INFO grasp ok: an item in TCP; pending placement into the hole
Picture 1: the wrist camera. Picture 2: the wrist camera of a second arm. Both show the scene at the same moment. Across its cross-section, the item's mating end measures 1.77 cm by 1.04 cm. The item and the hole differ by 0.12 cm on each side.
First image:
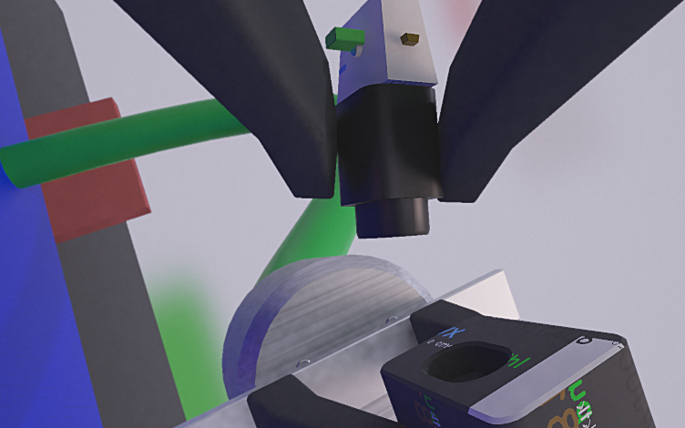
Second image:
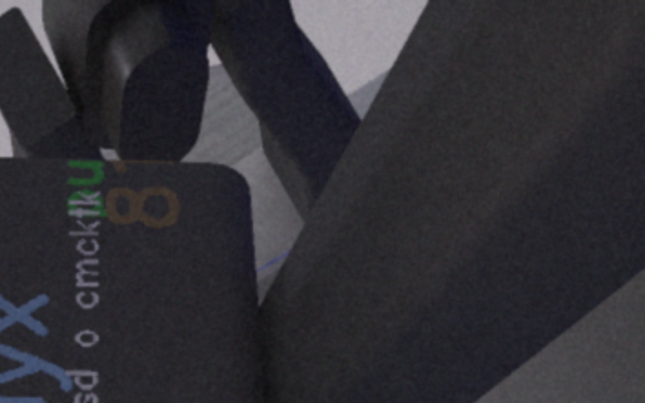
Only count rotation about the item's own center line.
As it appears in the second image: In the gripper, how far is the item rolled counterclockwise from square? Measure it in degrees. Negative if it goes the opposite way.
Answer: -26
